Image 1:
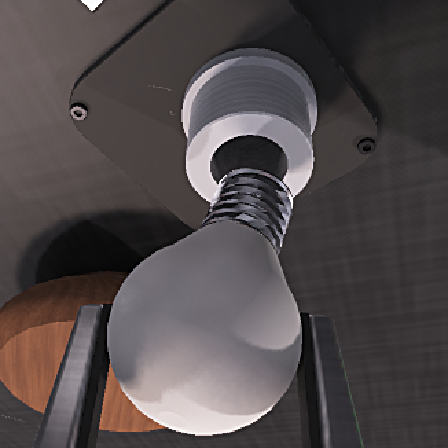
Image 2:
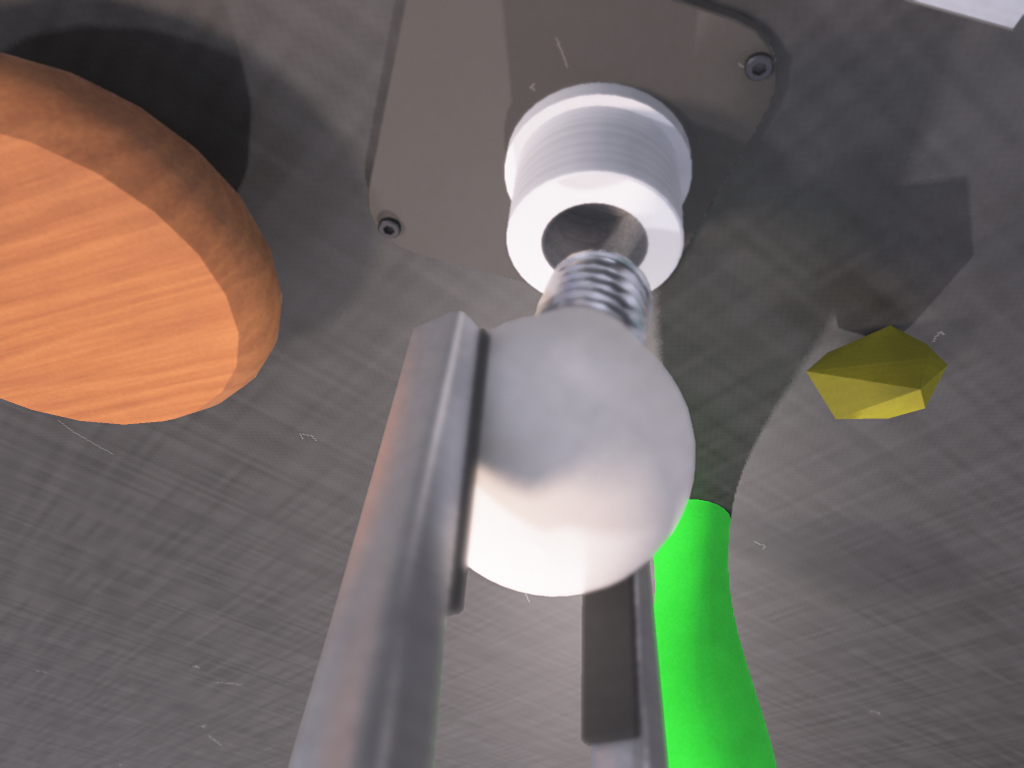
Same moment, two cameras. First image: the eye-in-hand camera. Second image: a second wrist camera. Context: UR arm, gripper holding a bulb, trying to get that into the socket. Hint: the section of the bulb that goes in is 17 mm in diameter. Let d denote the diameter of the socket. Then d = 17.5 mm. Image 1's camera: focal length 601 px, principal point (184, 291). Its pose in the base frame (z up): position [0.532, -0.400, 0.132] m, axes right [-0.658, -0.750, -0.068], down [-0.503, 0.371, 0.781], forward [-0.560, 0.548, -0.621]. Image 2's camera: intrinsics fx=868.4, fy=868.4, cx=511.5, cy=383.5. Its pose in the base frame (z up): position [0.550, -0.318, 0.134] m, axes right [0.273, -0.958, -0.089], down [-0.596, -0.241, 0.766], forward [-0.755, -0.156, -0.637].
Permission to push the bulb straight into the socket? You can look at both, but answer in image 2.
Not yet. Tilt the bulb's tail end 8° right and 12° away from the camera, pivoting on its leading end. Move the bulb 1.2 mm left and 1.0 mm towards the camera. Then slide it straight in.
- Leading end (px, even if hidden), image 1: (255, 197)
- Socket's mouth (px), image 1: (248, 166)
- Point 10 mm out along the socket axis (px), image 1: (248, 197)
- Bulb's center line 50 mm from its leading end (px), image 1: (181, 395)
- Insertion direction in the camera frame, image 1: [0.07, -0.78, 0.62]
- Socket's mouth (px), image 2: (594, 245)
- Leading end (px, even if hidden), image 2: (599, 294)
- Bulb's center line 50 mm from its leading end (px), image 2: (532, 526)
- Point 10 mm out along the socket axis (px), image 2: (592, 287)
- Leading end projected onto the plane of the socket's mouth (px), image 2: (601, 250)
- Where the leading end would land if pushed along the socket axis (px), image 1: (255, 165)
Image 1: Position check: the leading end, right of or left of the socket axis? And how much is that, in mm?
Right, 1.5 mm
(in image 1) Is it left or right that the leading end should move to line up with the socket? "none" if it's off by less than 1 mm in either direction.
Left
